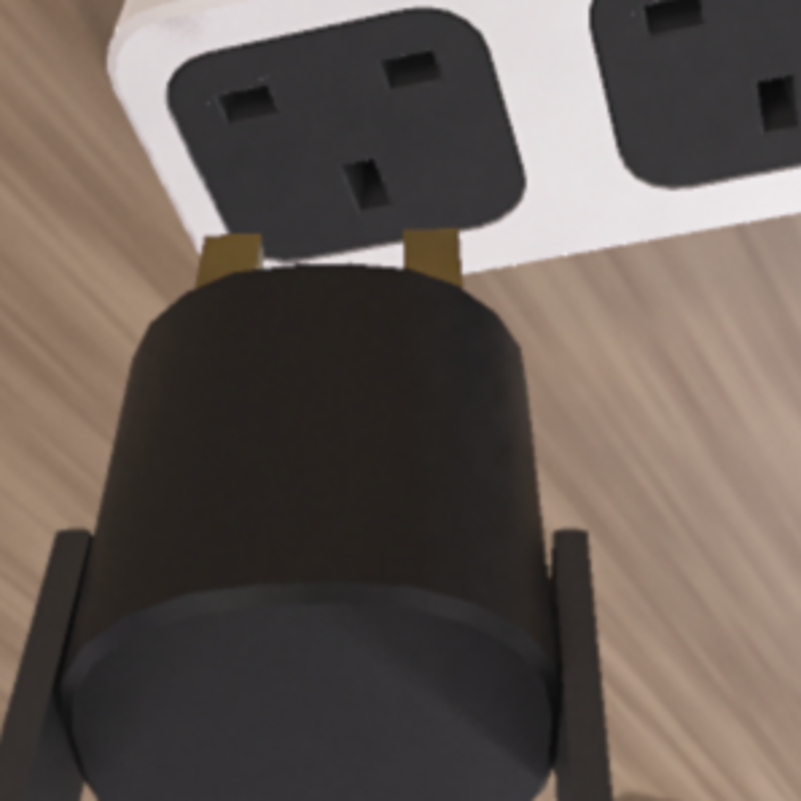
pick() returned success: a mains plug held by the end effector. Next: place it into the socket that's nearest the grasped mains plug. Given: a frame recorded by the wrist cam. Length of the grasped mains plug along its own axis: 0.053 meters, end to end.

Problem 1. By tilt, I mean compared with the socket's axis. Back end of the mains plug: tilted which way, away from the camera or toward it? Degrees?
Toward the camera, 2°
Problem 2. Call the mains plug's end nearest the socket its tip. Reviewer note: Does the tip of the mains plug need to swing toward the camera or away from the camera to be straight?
The tip needs to swing 2° toward the camera.
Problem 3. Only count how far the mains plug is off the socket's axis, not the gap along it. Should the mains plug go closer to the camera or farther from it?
Closer
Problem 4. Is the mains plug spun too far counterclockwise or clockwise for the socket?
Clockwise
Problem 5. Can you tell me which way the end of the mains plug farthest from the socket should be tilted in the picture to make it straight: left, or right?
Left
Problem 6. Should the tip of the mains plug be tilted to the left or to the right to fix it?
The tip should be tilted to the right.
